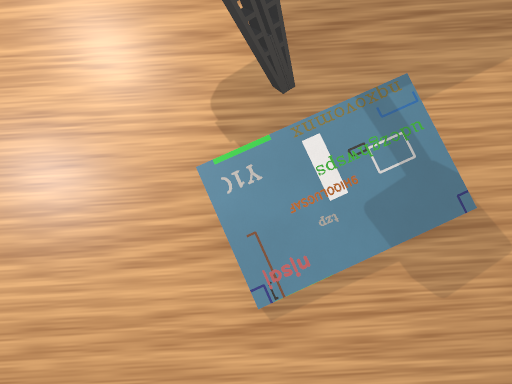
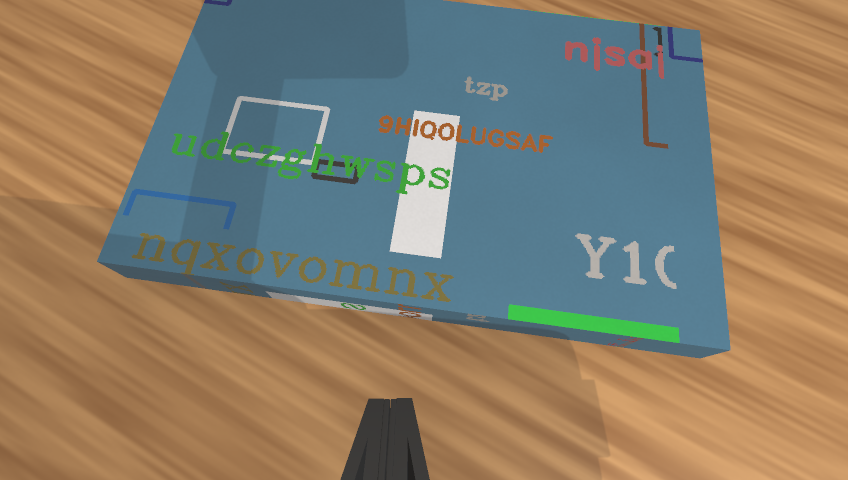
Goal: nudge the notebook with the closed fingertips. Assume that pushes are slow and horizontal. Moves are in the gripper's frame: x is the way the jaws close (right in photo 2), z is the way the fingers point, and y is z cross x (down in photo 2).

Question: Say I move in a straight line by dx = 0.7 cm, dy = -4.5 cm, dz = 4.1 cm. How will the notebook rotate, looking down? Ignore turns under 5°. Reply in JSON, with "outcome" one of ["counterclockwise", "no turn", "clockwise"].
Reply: {"outcome": "no turn"}

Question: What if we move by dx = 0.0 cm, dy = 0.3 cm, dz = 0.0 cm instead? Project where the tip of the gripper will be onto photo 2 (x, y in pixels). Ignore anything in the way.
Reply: [391, 438]
